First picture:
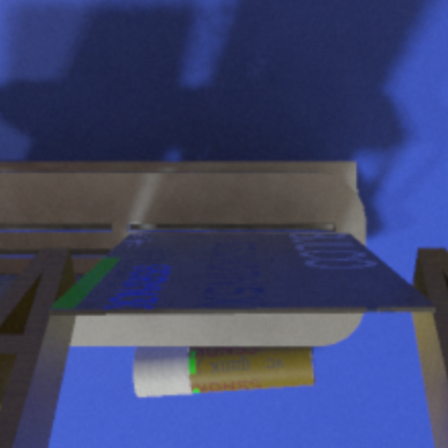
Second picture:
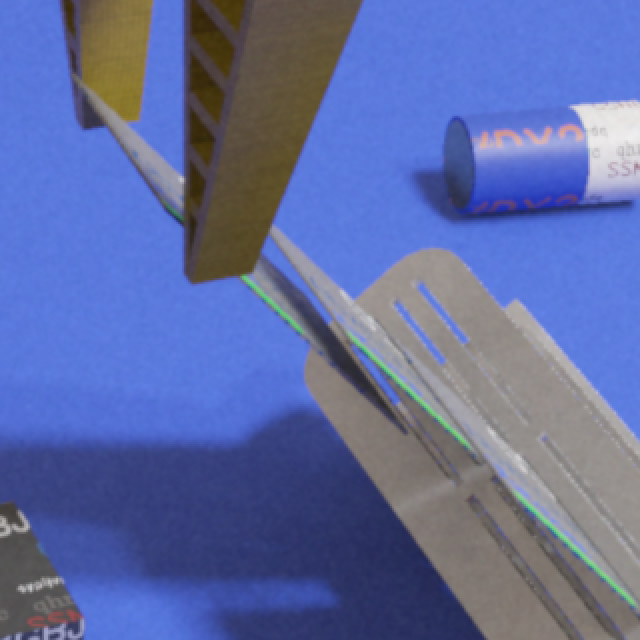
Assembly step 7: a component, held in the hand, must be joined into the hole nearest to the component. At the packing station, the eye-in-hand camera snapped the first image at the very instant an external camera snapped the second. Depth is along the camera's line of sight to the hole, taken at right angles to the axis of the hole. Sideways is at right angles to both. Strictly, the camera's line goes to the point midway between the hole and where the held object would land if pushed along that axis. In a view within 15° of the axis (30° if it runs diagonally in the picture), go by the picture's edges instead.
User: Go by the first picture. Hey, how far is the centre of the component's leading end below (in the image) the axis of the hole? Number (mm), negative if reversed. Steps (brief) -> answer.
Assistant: Tip at [240, 234], hole at [231, 227]
Gap along the axis ≈ 17.1 mm
Pushed straight in, it lands at [242, 227]
Its miss has a component of 0.0 px down in the image
Scale that way ≈ 3.84 px/mm
Offset = 0.0 / 3.84 = 0.0 mm
Final answer: 0.0
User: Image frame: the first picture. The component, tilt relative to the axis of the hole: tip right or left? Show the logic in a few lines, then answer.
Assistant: Tip at [240, 234]
50 mm back along its center line: [241, 268]
If it were straight, that would be at [232, 267]
The difference has a component of 9.7 px right
At about 5.44 px/mm, that's 9.7 / 5.44 = 1.8 mm
Its back end leans asin(1.8 / 50) = 2° that way, so its tip points left
Final answer: Left
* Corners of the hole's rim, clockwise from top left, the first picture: [132, 224], [330, 224], [330, 230], [132, 230]
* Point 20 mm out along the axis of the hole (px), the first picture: [228, 236]
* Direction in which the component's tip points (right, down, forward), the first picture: [-0.04, 0.14, 0.99]
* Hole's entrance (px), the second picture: [402, 409]
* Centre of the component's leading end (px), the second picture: [355, 363]
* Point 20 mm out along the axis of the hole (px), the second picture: [353, 364]
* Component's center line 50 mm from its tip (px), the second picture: [222, 238]
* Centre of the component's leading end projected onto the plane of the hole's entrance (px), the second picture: [396, 402]
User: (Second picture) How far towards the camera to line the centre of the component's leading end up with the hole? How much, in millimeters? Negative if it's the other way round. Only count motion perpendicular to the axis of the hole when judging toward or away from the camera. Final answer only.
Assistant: 2.8
